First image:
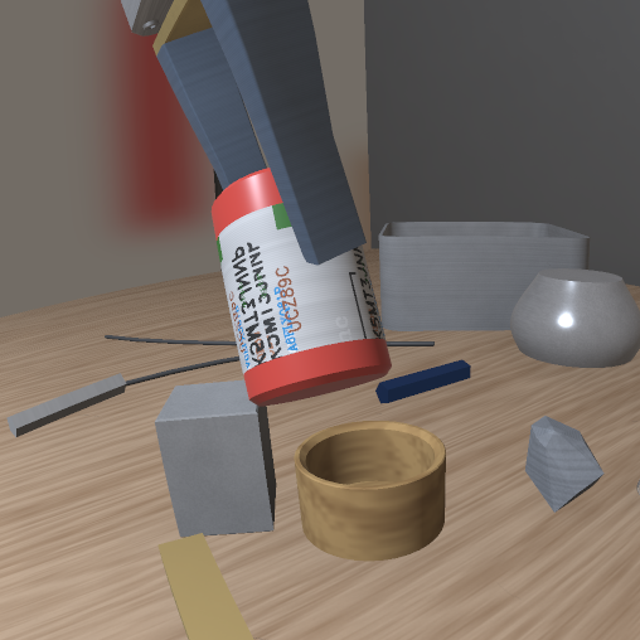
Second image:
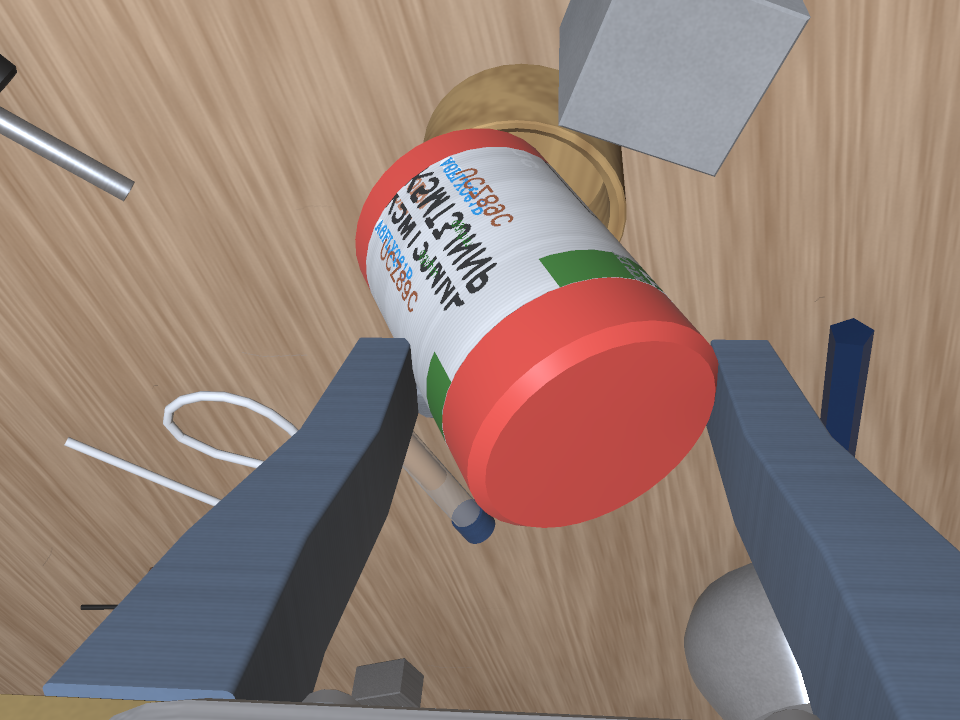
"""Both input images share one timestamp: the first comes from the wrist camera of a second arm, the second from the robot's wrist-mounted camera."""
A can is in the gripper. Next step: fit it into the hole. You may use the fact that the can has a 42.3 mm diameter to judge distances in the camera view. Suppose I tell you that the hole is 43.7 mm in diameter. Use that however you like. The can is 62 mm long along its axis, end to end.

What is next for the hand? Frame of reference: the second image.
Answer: Tilt the can's back end 25.7° left and 3.8° to the far side, pivoting on its leading end. Shift the can 13.0 mm right and 17.8 mm to the far side. Then guide it straight in.
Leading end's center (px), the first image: [322, 390]
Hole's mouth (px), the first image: [369, 450]
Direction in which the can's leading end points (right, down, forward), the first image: [0.24, 0.97, -0.02]
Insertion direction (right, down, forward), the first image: [0.03, 0.93, 0.37]
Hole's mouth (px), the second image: [517, 219]
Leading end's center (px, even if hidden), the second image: [456, 222]
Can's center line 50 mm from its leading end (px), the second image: [567, 388]
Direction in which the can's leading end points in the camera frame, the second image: [-0.37, -0.63, 0.68]
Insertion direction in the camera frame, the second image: [0.07, -0.70, 0.71]
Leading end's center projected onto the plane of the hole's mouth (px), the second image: [467, 146]
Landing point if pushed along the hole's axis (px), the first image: [329, 477]
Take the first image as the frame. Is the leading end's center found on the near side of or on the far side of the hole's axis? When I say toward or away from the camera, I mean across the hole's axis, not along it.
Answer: Near side
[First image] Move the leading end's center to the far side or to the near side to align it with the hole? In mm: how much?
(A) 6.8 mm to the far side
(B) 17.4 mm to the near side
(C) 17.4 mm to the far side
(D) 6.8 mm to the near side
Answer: C
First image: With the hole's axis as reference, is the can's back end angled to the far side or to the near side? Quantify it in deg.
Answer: Far side, 24.0°
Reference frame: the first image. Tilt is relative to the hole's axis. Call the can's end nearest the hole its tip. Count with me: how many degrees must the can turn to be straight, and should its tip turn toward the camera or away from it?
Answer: 24.0 degrees, away from the camera.
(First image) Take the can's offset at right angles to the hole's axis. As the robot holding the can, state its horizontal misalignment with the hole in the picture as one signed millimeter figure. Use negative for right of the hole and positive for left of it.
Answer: +13.5 mm
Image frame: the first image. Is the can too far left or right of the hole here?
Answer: left
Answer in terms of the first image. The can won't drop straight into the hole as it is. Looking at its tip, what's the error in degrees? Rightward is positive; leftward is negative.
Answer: +10.2°
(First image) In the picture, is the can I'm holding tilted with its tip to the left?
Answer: No
